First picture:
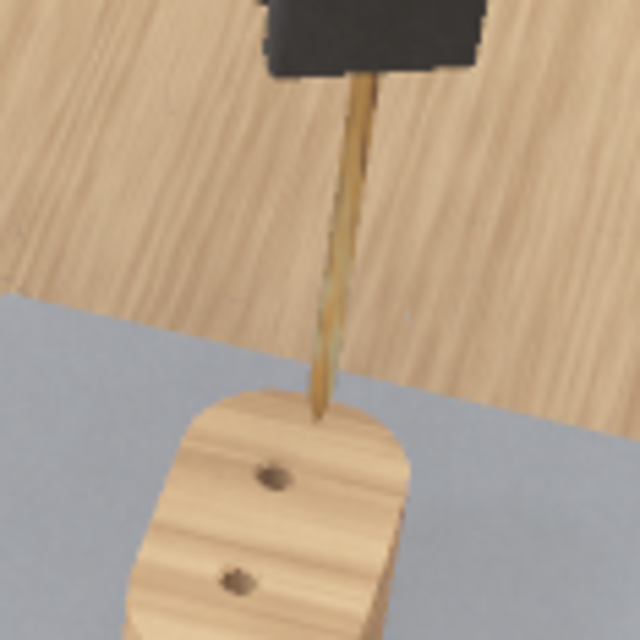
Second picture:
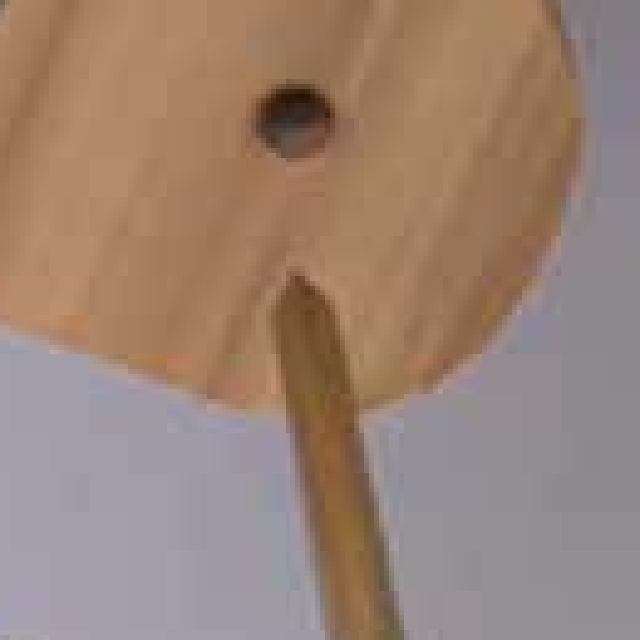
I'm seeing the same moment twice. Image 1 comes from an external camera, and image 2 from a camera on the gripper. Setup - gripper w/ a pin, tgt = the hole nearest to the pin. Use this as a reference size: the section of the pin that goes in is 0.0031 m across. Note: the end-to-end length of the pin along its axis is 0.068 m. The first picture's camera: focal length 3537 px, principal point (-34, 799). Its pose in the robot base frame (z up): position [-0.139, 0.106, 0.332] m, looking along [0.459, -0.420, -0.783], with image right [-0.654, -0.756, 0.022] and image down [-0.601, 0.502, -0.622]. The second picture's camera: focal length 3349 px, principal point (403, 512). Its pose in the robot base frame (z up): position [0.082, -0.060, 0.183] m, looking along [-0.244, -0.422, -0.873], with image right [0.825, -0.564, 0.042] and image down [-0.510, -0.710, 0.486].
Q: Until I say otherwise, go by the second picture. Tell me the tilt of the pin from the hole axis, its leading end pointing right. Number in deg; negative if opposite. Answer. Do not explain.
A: -4
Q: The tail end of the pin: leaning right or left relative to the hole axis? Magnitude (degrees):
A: right, 4 degrees
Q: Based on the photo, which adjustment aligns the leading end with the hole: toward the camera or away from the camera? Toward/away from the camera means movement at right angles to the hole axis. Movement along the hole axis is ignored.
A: toward
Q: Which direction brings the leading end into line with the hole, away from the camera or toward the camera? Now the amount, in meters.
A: toward, 0.0038 m
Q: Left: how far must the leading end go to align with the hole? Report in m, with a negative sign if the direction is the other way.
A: -0.0003
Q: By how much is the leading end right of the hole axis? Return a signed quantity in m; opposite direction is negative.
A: -0.0003
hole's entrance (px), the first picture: (276, 474)
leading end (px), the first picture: (316, 423)
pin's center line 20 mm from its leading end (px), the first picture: (336, 284)
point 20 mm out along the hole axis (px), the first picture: (292, 348)
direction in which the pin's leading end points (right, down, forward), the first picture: [-0.04, 0.68, 0.74]
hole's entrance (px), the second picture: (297, 128)
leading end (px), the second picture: (295, 274)
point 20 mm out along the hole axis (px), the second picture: (303, 309)
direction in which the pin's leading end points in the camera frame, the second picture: [-0.11, -0.50, 0.86]
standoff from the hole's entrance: 0.0083 m
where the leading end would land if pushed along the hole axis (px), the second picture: (293, 201)
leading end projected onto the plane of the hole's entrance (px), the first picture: (309, 473)
